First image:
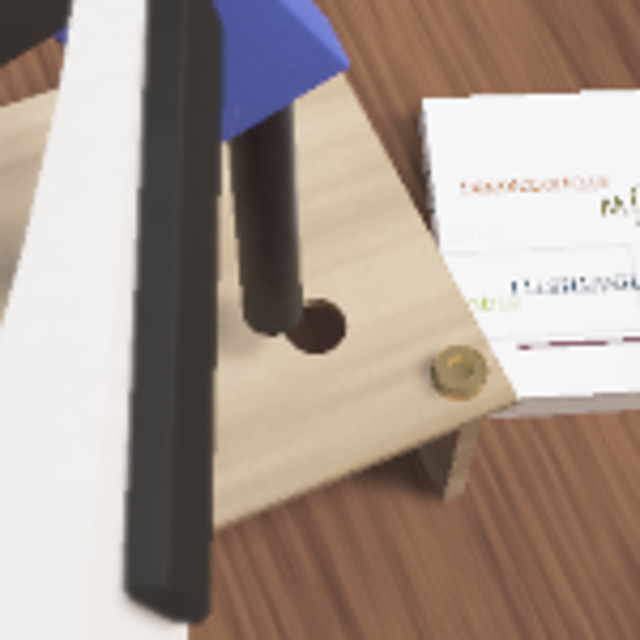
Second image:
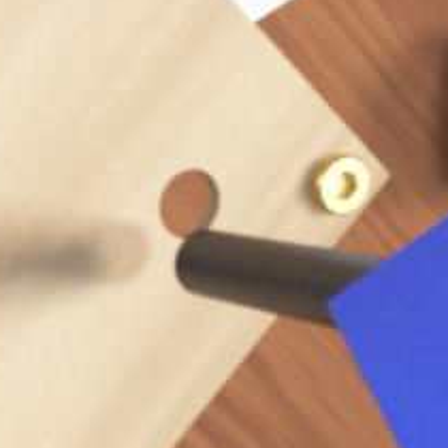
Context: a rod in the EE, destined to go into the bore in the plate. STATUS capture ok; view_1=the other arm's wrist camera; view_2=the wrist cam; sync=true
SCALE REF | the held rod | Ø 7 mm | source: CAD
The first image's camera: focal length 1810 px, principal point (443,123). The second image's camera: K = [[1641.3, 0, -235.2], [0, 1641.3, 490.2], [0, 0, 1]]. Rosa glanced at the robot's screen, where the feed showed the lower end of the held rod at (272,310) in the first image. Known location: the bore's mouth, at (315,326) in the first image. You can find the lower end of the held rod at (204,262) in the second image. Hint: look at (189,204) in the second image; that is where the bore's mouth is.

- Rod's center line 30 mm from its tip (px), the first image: (261,150)
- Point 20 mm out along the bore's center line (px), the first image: (320,245)
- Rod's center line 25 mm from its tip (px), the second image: (337,289)
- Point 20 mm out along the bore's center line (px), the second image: (300,231)
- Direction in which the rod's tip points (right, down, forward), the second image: [-0.22, -0.23, 0.95]
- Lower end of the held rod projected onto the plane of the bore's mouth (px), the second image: (158,248)
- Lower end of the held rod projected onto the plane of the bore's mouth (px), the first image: (272,346)

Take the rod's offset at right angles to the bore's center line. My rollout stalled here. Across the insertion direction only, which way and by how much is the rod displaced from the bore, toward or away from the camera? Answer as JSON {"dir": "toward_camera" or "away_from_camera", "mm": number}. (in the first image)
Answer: {"dir": "toward_camera", "mm": 2.9}

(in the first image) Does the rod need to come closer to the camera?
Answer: No.

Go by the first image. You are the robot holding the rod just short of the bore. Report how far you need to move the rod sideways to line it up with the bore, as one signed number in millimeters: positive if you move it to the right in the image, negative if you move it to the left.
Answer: +5.1 mm

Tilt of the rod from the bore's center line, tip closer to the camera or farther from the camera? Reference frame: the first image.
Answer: Closer

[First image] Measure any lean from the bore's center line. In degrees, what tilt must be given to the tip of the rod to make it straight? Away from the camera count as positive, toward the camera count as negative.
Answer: +6°

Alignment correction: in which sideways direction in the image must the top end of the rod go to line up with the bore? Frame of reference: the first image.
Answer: Right

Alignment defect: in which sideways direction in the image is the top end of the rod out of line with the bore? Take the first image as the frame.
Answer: Left
